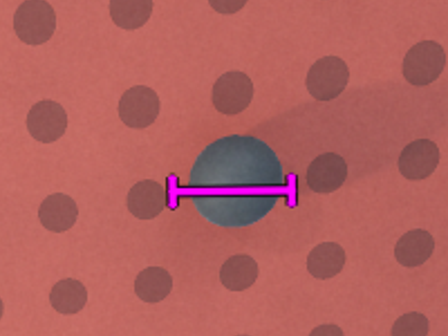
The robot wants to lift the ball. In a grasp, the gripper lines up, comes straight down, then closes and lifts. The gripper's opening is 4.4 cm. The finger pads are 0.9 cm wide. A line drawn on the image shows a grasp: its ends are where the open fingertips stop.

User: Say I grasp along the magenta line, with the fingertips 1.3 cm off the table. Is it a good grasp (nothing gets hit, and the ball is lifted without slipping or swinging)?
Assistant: Yes.
